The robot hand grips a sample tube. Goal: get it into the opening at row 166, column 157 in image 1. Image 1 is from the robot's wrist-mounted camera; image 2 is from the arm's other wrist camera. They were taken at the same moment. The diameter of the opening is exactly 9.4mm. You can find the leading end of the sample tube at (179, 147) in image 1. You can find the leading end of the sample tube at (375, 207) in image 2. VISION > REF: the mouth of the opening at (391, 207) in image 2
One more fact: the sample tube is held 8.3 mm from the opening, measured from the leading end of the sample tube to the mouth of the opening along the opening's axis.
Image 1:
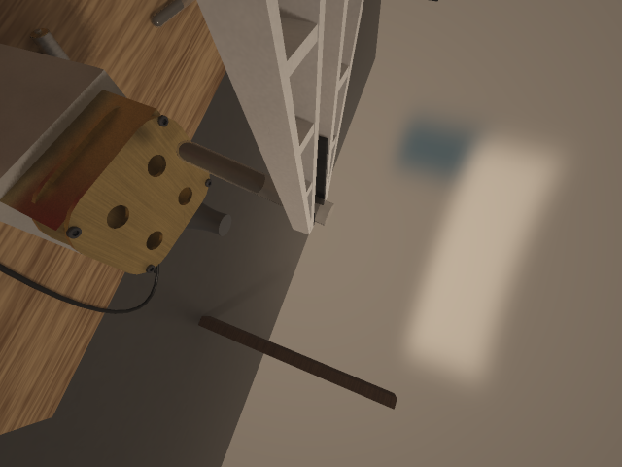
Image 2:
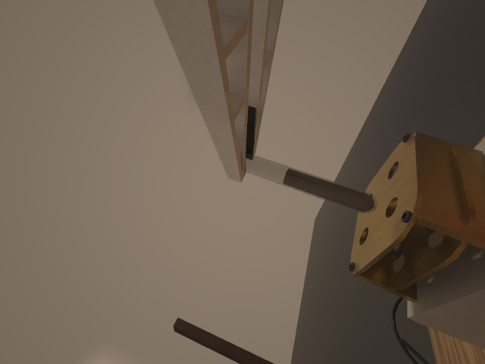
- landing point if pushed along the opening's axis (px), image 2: (398, 215)
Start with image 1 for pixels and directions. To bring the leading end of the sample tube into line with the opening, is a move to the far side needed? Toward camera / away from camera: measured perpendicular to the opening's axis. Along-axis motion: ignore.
yes
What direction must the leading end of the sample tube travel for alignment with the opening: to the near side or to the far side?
far side
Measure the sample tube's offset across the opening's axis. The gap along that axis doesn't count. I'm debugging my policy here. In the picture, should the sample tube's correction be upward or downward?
Downward
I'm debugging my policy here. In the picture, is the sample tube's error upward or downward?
Upward
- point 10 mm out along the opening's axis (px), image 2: (367, 198)
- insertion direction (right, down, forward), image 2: [0.90, 0.37, -0.23]
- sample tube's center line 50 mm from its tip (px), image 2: (257, 166)
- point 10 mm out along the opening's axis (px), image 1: (176, 174)
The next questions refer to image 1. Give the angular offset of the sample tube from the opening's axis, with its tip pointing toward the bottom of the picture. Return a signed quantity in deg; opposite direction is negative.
-3
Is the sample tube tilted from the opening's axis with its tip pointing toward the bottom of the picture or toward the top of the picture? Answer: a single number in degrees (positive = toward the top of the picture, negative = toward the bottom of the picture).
3
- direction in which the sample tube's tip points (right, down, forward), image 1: [-0.89, -0.41, 0.17]
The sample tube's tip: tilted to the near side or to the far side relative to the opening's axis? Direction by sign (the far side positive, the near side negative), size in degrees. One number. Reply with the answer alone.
-3
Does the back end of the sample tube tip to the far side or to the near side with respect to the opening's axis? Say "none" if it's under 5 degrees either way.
none
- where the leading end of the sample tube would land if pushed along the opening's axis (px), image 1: (162, 141)
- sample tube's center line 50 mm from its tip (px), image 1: (292, 198)
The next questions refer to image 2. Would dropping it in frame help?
No
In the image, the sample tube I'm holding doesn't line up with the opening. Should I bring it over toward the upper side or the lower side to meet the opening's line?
upper
